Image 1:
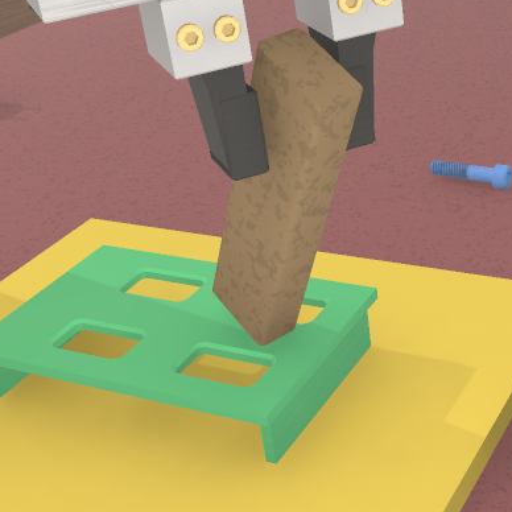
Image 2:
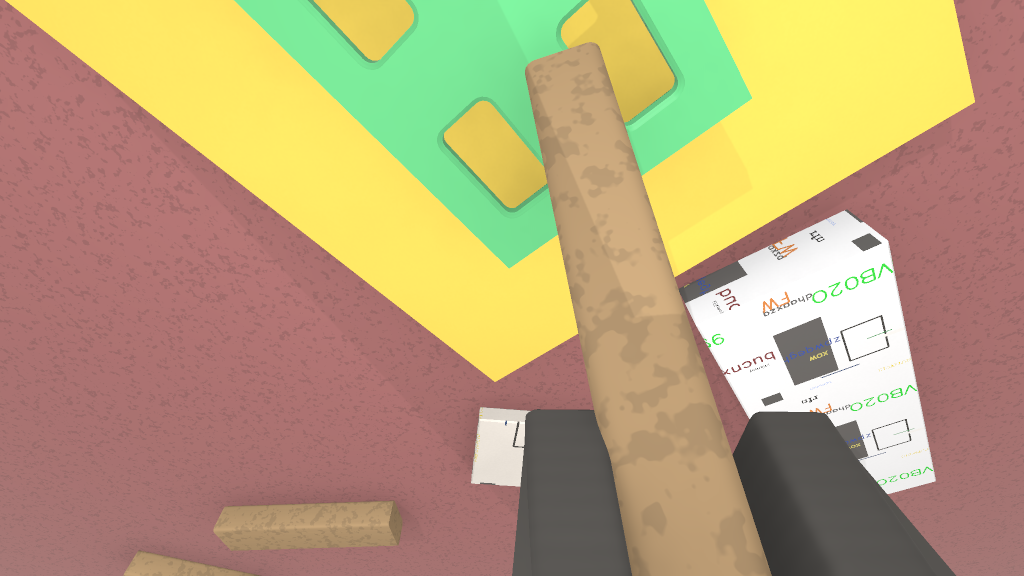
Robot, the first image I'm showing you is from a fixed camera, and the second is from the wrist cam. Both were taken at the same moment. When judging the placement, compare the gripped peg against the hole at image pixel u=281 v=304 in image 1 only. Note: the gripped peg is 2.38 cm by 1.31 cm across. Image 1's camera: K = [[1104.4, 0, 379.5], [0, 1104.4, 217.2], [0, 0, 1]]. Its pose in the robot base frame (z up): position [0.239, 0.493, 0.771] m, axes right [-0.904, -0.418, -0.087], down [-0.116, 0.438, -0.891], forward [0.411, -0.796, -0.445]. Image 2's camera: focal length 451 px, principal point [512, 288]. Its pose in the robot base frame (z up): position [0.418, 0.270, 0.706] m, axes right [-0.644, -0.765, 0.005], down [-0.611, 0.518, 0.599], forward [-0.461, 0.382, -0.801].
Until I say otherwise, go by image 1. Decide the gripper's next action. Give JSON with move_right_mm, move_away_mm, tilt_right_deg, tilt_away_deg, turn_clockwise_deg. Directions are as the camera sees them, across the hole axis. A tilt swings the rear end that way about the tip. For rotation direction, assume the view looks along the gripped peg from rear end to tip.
{"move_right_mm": 7.8, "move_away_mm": 9.1, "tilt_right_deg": -14, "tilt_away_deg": 24, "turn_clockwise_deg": -23}
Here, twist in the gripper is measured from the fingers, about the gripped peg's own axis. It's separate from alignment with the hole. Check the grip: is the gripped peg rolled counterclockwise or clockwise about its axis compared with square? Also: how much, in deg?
15° counterclockwise
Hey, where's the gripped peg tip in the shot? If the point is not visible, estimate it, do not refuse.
[253, 307]
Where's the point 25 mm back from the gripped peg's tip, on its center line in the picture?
[267, 249]
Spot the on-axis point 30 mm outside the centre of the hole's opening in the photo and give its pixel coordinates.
[267, 210]
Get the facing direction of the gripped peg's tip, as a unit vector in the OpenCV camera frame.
[-0.22, 0.66, 0.72]
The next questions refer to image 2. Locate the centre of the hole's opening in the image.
[622, 60]
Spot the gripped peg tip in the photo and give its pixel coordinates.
[570, 105]
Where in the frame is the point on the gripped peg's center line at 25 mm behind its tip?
[598, 213]
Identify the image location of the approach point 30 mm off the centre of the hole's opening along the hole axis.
[666, 103]
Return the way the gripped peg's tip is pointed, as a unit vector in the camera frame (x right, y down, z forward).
[-0.13, -0.89, 0.44]
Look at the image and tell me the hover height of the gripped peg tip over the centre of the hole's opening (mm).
5.7
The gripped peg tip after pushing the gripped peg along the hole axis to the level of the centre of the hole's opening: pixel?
[567, 97]
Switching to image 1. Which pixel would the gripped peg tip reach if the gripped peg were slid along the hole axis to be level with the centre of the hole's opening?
[256, 325]
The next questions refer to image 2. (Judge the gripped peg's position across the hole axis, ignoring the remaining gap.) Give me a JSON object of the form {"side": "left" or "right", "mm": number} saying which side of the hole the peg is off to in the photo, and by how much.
{"side": "left", "mm": 9.9}
